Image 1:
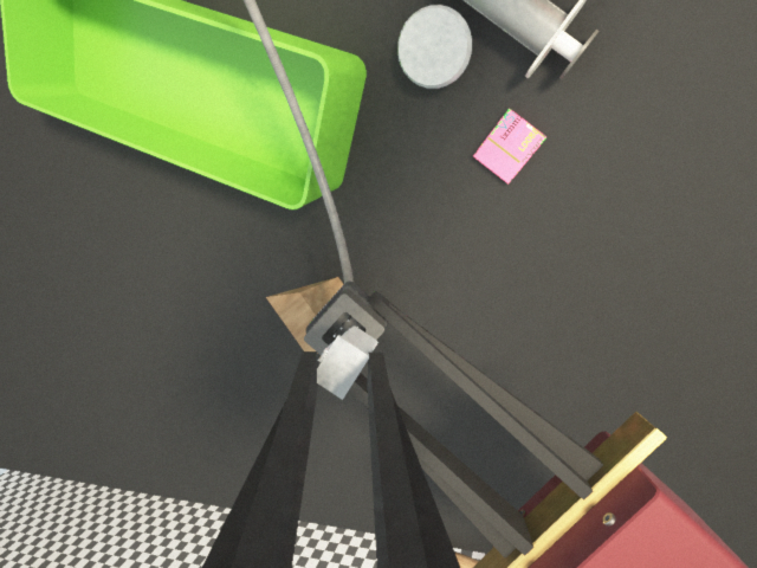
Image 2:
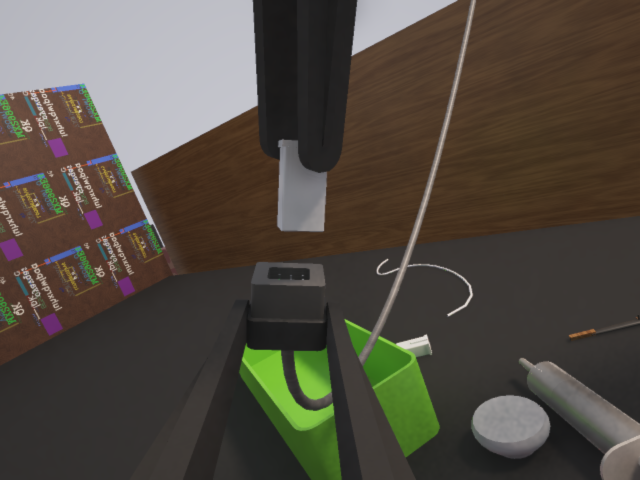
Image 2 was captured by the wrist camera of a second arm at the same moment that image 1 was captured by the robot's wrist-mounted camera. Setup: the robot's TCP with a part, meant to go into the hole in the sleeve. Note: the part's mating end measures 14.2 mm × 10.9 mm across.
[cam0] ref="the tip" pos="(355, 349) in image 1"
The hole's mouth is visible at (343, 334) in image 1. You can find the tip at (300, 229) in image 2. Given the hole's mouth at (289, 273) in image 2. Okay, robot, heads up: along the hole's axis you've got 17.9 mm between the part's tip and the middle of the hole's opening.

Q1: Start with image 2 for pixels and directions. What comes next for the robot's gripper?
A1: Tilt the part's tail end 7° nearer to the camera, pivoting on its tip. Roll it 10° clockwise, as seen from its tail end. Shift the part 3.2 mm to the left and 5.0 mm further from the camera. Then slide it straight in.
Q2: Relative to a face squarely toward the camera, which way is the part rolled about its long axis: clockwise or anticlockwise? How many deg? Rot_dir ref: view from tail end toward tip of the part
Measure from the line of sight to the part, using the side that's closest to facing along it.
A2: Anticlockwise, 11°
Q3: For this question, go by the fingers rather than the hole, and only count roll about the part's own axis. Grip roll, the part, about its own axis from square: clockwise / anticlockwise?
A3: Clockwise
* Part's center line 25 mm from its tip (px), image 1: (342, 365)
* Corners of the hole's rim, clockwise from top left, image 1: (345, 310), (367, 330), (342, 357), (320, 338)
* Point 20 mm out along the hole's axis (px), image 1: (338, 348)
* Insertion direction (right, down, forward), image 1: [0.03, -0.15, 0.99]
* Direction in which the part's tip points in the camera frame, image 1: [0.12, -0.07, 0.99]
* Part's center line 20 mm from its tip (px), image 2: (302, 168)
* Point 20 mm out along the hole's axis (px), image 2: (290, 219)
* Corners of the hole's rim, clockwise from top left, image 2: (269, 266), (309, 268), (310, 280), (266, 278)
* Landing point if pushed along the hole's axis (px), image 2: (298, 278)
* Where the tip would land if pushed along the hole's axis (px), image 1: (359, 336)
